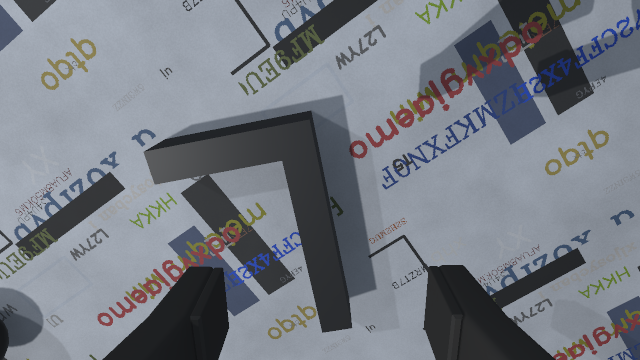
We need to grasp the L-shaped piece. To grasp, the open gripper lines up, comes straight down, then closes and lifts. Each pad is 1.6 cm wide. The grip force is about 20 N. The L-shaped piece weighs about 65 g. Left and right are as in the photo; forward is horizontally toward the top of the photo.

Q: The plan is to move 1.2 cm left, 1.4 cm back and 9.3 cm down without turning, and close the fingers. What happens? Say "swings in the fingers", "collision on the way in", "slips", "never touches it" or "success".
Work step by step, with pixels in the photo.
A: Open fingertips: (249, 202) and (346, 201)
Their height above the table: 3.2 cm
Way in: clear.
Between the pads: nothing. They close 0.6 cm short of it.
Answer: never touches it

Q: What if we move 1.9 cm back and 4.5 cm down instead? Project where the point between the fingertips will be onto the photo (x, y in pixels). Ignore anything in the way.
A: (324, 266)

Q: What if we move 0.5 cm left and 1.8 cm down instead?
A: (307, 255)
